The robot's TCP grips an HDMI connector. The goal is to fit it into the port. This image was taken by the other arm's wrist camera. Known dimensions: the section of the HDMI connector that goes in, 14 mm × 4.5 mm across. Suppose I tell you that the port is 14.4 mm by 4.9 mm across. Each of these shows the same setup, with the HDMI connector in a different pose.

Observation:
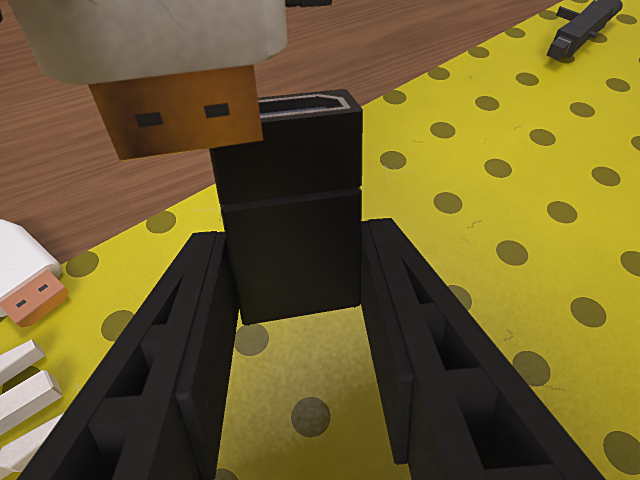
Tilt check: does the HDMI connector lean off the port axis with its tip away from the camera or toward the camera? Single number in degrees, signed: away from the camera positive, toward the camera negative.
13
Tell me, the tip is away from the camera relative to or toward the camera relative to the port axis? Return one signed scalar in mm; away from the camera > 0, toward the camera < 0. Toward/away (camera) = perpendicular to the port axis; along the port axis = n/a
-9.2
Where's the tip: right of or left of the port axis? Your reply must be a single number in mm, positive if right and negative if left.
-10.2
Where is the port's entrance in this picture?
(281, 106)
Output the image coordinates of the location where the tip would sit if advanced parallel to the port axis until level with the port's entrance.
(193, 146)
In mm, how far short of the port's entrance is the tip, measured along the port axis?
0.8 mm

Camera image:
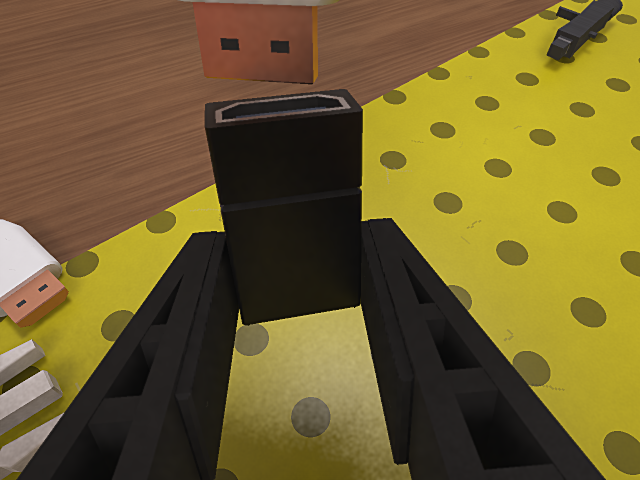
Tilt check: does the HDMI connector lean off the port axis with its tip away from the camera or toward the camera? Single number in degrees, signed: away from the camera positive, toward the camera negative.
3
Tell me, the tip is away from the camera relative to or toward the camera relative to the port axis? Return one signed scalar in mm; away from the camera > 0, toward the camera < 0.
4.7
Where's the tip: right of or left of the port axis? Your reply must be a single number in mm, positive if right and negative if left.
-1.8
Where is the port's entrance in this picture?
(281, 106)
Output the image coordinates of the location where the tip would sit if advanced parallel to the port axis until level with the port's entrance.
(265, 96)
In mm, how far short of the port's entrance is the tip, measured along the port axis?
2.6 mm
